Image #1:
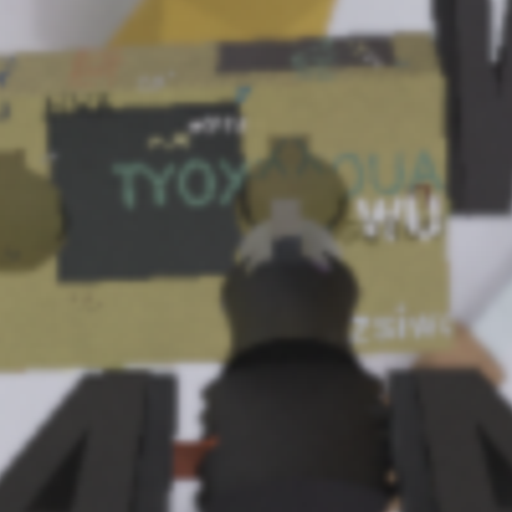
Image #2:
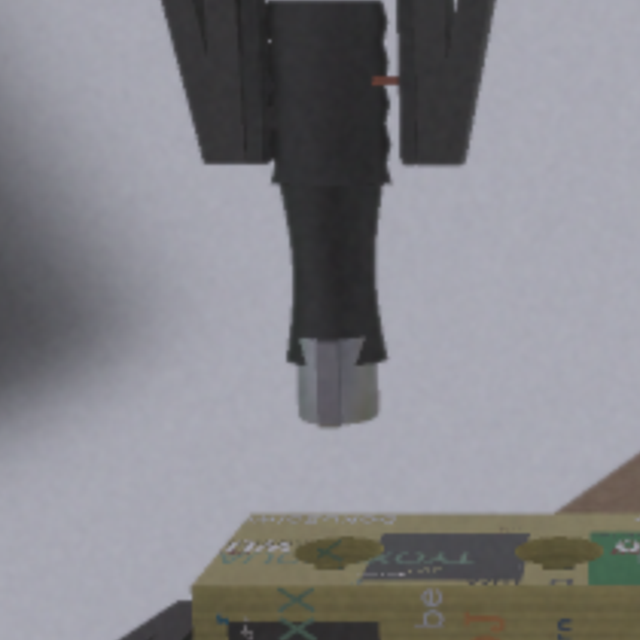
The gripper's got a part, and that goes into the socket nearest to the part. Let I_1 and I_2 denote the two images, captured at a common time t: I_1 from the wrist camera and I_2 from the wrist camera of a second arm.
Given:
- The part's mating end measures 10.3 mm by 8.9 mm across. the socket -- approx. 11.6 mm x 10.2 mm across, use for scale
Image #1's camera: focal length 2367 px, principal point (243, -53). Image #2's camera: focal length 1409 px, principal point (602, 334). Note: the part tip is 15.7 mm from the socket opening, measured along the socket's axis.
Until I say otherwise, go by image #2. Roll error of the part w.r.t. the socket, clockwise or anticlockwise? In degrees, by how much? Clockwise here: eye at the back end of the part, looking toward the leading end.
0°
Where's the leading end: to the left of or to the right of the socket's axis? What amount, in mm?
0.5 mm right
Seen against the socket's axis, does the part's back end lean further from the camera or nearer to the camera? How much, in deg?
0°
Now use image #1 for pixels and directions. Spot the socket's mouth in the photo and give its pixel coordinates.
(292, 205)
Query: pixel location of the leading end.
(288, 266)
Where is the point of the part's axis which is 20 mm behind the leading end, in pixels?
(291, 359)
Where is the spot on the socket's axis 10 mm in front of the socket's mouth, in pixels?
(294, 243)
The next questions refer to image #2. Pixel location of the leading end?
(339, 416)
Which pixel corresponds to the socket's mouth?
(339, 550)
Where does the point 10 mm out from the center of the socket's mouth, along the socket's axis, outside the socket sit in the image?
(336, 465)
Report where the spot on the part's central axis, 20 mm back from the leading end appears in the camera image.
(333, 238)
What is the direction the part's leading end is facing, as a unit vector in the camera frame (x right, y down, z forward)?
[0.00, 0.99, 0.17]
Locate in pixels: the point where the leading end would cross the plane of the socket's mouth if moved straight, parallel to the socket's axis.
(343, 550)
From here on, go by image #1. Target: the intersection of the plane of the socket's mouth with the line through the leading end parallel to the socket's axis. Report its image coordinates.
(287, 206)
